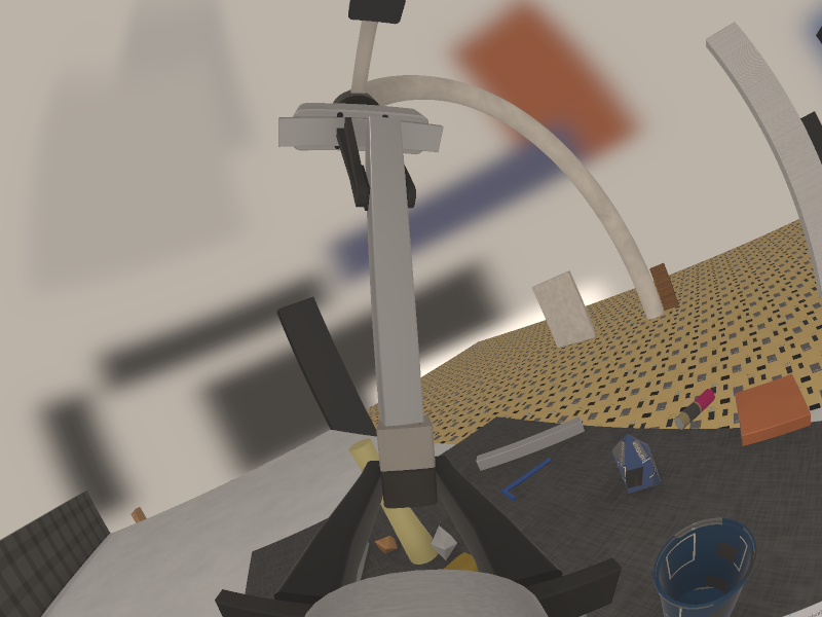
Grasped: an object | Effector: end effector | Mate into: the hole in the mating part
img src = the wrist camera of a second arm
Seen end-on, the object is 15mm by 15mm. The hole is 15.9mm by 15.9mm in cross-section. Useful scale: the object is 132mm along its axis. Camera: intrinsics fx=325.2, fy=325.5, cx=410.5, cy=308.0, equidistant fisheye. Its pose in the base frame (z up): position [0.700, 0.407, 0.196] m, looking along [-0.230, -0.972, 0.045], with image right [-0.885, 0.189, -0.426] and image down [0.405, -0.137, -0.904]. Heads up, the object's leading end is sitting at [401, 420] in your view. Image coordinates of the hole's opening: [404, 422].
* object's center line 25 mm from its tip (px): [396, 357]
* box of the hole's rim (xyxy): [387, 417, 421, 426]
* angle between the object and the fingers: 38.2 degrees
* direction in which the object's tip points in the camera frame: [0.07, 0.99, -0.12]
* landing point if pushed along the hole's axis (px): [402, 441]
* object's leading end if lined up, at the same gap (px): [402, 405]
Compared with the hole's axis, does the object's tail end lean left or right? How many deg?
left, 0.2 degrees
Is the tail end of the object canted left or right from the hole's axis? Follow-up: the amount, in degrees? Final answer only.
left, 0.2 degrees
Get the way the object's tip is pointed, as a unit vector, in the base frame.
[0.36, 0.00, -0.93]
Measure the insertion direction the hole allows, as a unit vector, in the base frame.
[0.37, 0.00, -0.93]
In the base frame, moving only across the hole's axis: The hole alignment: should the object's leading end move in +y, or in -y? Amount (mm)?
-y, 35 mm
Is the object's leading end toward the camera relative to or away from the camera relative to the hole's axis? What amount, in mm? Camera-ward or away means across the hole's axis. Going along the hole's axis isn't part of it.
Hard to tell from this view: somewhere between 38 mm toward and 28 mm toward. A closer look or another angle would help.
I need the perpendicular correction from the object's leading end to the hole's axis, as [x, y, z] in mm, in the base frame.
[-6.1, -34.8, -2.4]
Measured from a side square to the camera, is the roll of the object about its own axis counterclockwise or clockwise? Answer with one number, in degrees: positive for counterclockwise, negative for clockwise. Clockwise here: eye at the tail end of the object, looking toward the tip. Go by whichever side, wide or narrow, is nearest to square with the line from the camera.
+12.0
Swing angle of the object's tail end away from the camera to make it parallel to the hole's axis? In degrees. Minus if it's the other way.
+0.2
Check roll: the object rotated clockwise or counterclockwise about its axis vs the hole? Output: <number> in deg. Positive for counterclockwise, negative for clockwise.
+12.6
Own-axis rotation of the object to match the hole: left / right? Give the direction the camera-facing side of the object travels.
left
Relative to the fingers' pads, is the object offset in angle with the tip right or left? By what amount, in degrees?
0.0 degrees
